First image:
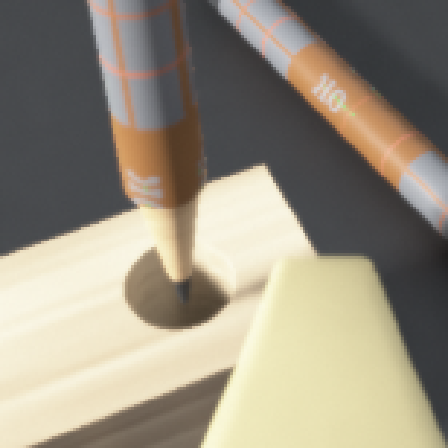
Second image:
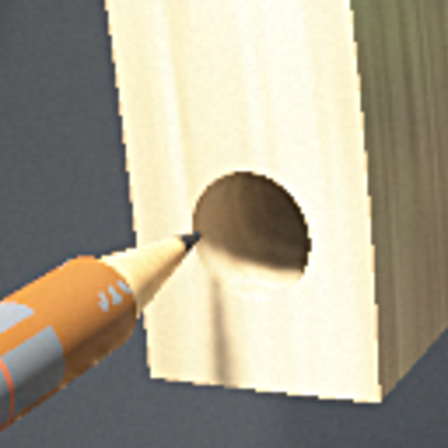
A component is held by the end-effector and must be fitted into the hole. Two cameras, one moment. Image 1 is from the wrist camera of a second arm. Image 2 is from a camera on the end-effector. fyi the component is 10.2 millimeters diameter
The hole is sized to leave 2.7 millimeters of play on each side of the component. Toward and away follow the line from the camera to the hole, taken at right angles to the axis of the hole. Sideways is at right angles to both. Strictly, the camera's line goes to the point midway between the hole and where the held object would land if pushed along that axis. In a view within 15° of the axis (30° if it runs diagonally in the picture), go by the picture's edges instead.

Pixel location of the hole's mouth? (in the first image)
[179, 283]
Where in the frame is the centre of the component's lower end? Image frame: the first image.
[184, 300]
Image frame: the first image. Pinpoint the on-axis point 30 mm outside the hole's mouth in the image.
[156, 136]
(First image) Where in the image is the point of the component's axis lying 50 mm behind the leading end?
[139, 16]
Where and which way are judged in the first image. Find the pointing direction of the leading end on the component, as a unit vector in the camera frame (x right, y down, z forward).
[0.03, 0.71, 0.71]
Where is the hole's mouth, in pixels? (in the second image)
[250, 236]
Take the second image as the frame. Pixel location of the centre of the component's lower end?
[197, 234]
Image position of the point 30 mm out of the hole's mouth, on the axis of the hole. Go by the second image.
[113, 326]
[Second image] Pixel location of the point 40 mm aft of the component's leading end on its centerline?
[2, 363]
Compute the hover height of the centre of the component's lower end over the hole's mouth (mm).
3.1 mm
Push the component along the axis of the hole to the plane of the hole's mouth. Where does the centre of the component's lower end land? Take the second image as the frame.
[210, 227]
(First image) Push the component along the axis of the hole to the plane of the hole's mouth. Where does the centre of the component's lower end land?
[187, 314]
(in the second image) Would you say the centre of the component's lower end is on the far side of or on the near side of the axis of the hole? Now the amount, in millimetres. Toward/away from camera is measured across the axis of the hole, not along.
far side, 4.0 mm
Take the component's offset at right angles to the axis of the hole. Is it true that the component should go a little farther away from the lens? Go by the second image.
No
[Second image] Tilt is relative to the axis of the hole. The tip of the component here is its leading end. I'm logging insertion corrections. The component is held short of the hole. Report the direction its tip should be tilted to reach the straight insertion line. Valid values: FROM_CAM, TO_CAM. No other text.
TO_CAM
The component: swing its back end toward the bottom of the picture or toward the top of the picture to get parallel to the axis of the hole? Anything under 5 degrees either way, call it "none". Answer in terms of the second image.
none
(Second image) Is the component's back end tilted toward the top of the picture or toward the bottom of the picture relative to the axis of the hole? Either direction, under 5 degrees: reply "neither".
neither
